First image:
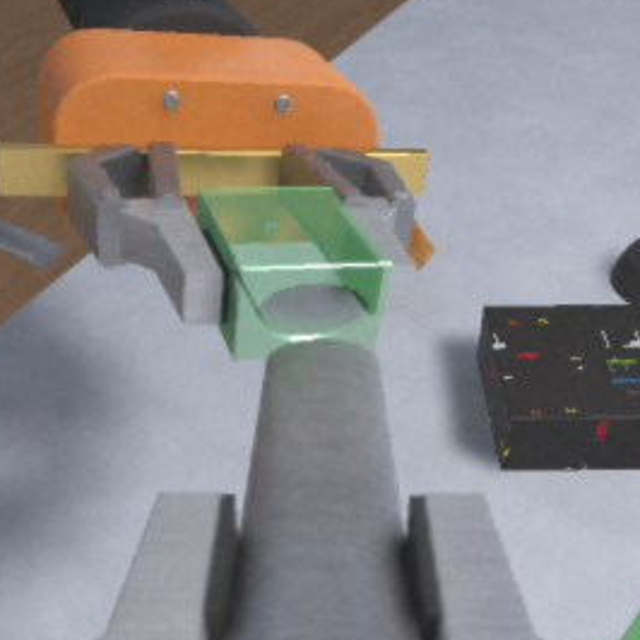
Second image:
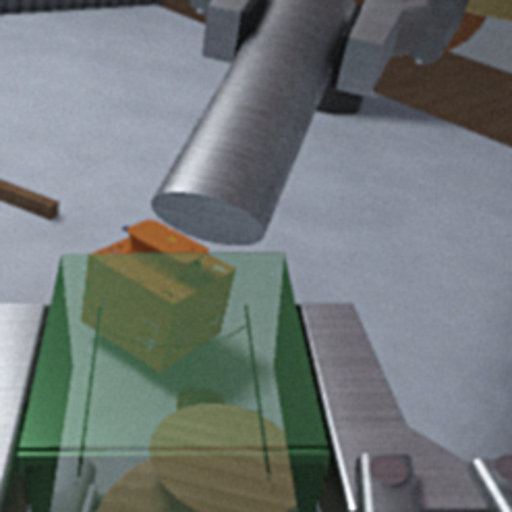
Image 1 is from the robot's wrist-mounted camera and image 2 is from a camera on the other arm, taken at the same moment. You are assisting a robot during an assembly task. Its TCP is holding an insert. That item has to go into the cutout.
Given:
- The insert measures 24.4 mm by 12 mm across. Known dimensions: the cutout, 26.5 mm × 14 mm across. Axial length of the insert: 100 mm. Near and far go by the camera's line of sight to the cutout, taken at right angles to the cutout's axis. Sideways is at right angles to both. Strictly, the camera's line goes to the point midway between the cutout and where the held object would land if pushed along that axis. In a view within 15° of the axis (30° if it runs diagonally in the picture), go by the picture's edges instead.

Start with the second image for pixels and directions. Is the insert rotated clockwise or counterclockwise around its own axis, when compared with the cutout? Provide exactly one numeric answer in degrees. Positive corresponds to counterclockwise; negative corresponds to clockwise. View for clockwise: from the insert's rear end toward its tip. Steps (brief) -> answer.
Across its tip, its midline runs from (151, 203) to (263, 234)
Matched to the cutout, that would run from (151, 207) to (264, 230)
So it's rolled about 5° counterclockwise
Final answer: 5

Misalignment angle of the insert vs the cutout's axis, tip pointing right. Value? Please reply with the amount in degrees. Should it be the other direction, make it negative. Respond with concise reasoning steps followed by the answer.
Tip at (206, 219)
50 mm back along its center line: (270, 92)
If it were straight, that would be at (199, 121)
The difference has a component of 69.6 px right
At about 4.0 px/mm, that's 69.6 / 4.0 = 17.4 mm
Its rear end leans asin(17.4 / 50) = 20° that way, so its tip points left
Final answer: -20

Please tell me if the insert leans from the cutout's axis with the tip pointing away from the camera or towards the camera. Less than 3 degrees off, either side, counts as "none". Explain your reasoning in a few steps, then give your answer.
Tip at (206, 219)
50 mm back along its center line: (270, 92)
If it were straight, that would be at (199, 121)
The difference has a component of 31.6 px towards the camera
At about 3.85 px/mm, that's 31.6 / 3.85 = 8.2 mm
Its rear end leans asin(8.2 / 50) = 9° that way, so its tip points away from the camera
Final answer: away

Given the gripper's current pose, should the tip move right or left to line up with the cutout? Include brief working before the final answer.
Tip at (206, 219), cutout at (173, 311)
Gap along the axis ≈ 26.9 mm
Pushed straight in, it lands at (212, 296)
Its miss has a component of 40.3 px right
Scale that way ≈ 5.71 px/mm
Offset = 40.3 / 5.71 = 7.1 mm
Final answer: left

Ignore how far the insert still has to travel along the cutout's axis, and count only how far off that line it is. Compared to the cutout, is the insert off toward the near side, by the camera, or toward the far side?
Toward the near side, 2.8 mm.

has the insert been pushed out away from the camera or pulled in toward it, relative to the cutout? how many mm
pulled in toward the camera, 2.8 mm
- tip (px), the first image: (322, 364)
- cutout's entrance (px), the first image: (312, 312)
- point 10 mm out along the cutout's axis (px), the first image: (326, 334)
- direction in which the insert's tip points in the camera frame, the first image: [0.00, -0.48, 0.88]
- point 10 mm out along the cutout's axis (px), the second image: (173, 279)
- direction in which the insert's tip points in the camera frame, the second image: [-0.34, 0.69, -0.64]
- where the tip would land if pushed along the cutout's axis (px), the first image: (286, 302)

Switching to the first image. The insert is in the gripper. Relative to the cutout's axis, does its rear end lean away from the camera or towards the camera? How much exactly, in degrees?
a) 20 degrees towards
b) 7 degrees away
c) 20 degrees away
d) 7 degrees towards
a

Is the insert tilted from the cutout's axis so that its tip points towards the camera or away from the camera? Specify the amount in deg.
away, 20 degrees
